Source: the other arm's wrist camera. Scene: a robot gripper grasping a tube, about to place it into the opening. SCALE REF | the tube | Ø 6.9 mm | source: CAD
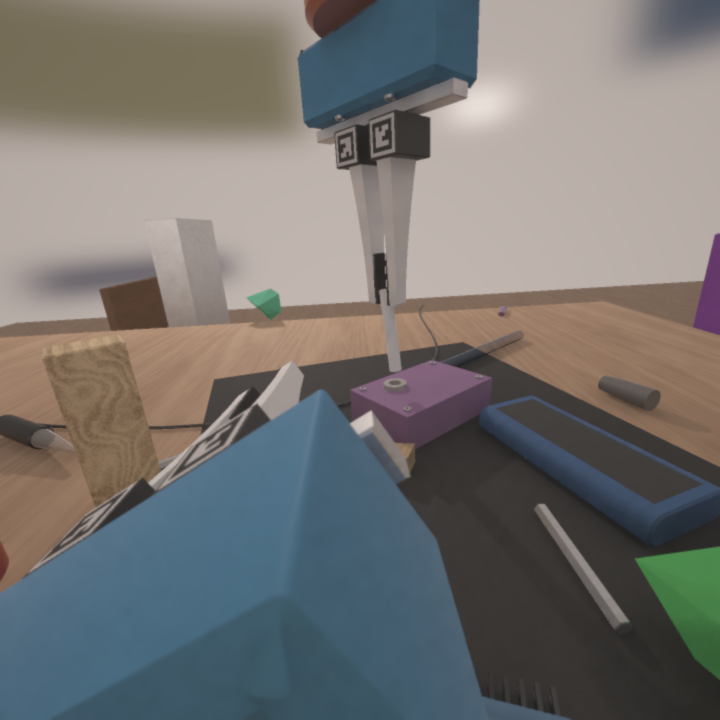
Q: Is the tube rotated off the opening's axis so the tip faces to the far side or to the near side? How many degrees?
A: Near side, 5°
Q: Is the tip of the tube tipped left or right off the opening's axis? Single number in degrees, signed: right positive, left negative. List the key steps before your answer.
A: Tip at (395, 370)
30 mm back along its center line: (389, 319)
If it were straight, that would be at (394, 319)
The difference has a component of 4.9 px left
At about 1.79 px/mm, that's 4.9 / 1.79 = 2.7 mm
Its rear end leans asin(2.7 / 30) = 5° that way, so its tip points right
=> 5
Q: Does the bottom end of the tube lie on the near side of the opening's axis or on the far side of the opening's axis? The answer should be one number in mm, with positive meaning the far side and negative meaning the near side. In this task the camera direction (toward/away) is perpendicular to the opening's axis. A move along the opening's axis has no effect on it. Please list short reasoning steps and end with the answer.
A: Tip at (395, 370), opening at (395, 382)
Gap along the axis ≈ 9.3 mm
Pushed straight in, it lands at (396, 384)
Its miss has a component of 2.4 px to the near side
Scale that way ≈ 0.66 px/mm
Offset = 2.4 / 0.66 = 3.6 mm
=> -3.6
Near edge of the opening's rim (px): (395, 384)
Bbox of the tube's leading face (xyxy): [389, 368, 401, 371]
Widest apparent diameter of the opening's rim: 12 px
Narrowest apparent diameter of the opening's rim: 5 px
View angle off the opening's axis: 67°
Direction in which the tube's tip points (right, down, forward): [0.14, 0.96, 0.24]
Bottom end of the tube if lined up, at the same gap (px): (394, 367)
